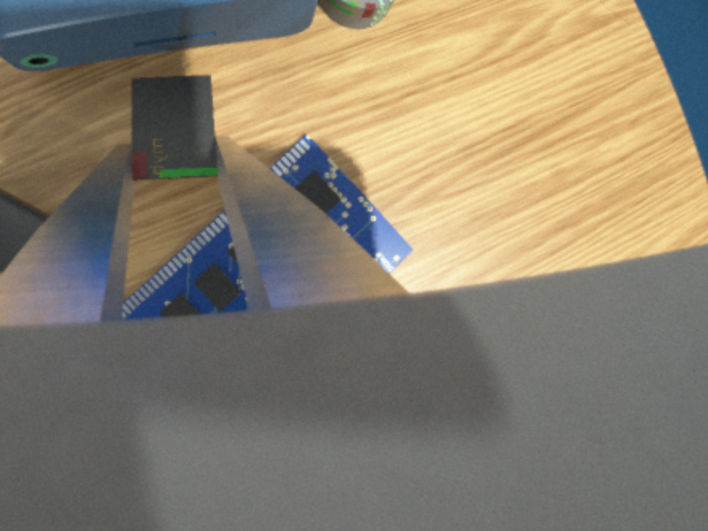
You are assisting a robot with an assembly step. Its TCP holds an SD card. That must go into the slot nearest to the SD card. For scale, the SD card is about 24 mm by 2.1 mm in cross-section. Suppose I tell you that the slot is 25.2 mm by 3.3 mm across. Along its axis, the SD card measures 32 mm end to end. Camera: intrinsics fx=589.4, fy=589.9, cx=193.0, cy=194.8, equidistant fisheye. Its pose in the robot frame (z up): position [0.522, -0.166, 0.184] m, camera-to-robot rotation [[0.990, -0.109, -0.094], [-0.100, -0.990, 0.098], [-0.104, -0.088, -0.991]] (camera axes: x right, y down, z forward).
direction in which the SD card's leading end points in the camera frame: [-0.05, -0.95, 0.31]

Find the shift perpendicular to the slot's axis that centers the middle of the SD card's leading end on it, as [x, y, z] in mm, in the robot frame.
[2.3, 0.0, -0.4]
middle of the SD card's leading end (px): [171, 77]
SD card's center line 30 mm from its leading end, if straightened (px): [181, 175]

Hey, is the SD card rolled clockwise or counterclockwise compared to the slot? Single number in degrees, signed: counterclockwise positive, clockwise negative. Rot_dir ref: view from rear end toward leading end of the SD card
-7
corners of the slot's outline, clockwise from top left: [133, 43], [215, 31], [215, 35], [135, 46]
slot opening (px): [174, 39]

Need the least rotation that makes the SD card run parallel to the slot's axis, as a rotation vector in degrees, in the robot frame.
[13, 0, 2]
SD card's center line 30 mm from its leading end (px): [174, 170]

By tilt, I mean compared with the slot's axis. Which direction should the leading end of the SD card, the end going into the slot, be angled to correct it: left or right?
left
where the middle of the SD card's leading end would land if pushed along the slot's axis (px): [167, 39]
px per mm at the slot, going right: 3.3

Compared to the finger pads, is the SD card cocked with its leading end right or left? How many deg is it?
right, 2 deg

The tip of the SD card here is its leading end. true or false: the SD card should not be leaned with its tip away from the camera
true

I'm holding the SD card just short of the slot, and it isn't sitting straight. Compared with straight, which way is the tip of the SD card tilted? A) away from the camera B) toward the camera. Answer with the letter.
A
